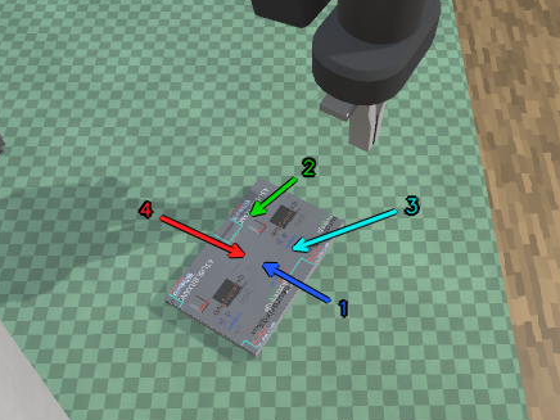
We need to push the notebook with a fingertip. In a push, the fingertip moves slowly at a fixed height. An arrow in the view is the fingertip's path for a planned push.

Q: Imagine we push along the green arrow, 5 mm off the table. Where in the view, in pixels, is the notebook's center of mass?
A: (258, 261)

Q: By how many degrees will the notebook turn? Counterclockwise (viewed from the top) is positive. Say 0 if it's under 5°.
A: 13
